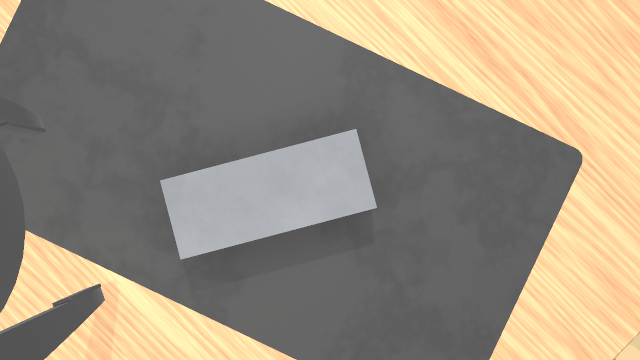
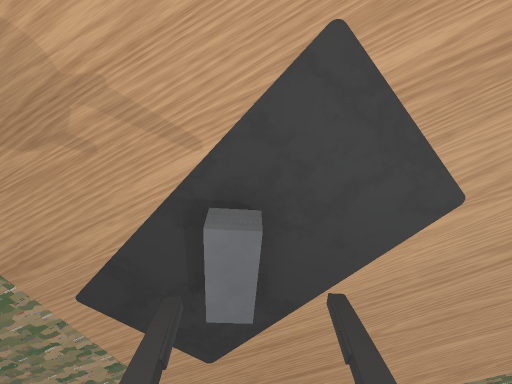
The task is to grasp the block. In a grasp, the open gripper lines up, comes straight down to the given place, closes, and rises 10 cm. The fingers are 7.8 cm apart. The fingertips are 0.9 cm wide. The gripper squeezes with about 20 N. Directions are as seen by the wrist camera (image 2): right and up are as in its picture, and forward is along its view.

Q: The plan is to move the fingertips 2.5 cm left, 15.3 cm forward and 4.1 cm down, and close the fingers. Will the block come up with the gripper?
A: Yes

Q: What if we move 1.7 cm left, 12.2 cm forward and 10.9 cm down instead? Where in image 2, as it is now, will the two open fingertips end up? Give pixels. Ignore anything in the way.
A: (201, 353) and (276, 351)

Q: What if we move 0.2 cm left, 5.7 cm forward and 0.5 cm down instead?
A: (202, 274) and (302, 272)

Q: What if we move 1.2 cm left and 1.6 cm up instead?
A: (159, 270) and (304, 267)
